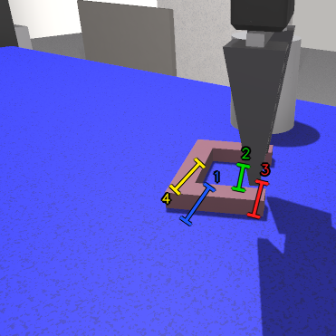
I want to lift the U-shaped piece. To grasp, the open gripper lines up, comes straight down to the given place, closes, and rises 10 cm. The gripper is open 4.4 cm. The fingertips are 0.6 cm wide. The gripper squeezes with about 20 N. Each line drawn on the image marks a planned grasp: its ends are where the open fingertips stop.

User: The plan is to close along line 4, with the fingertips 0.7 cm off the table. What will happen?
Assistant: A finger hits the U-shaped piece on the way in.
